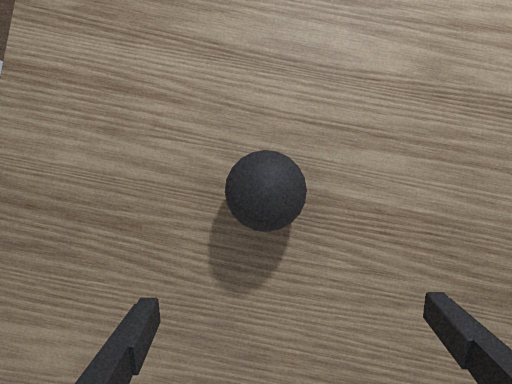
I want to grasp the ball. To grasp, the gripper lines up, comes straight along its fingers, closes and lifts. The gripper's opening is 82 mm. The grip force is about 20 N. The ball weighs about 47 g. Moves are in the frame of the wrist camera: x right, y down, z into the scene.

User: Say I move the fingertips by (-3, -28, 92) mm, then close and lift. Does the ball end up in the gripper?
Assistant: No
